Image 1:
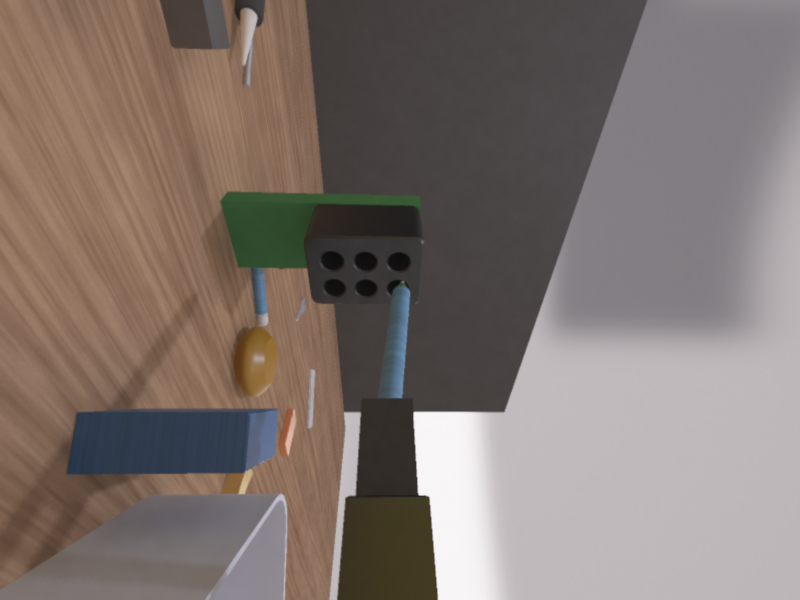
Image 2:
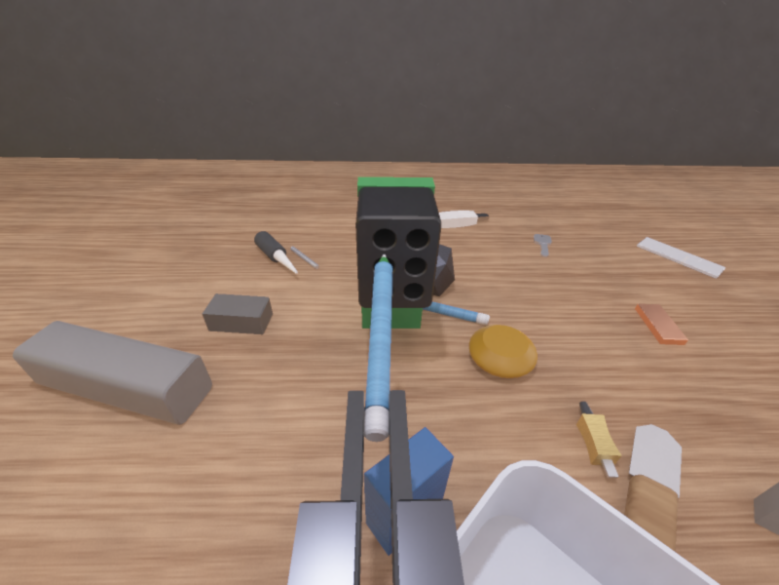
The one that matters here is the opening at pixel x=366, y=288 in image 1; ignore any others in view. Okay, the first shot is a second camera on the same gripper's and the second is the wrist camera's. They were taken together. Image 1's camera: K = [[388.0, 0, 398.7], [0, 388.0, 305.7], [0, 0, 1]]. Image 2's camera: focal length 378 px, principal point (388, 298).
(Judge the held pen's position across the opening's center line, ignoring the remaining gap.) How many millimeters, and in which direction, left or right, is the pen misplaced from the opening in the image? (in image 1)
21 mm, right
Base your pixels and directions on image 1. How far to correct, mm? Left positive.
21 mm
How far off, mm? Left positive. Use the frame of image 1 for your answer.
-21 mm
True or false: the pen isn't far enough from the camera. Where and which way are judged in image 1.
True
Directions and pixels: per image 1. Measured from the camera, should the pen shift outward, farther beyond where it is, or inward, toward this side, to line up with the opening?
Outward
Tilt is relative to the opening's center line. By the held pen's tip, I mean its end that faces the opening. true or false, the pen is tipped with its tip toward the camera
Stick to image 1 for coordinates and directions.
false
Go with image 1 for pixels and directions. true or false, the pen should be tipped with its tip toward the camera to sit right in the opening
true
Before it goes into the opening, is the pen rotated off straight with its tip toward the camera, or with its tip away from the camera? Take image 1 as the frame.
It's rotated with its tip away from the camera.
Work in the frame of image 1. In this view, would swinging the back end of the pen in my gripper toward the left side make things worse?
Yes
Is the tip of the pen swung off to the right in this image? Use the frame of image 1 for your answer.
Yes.
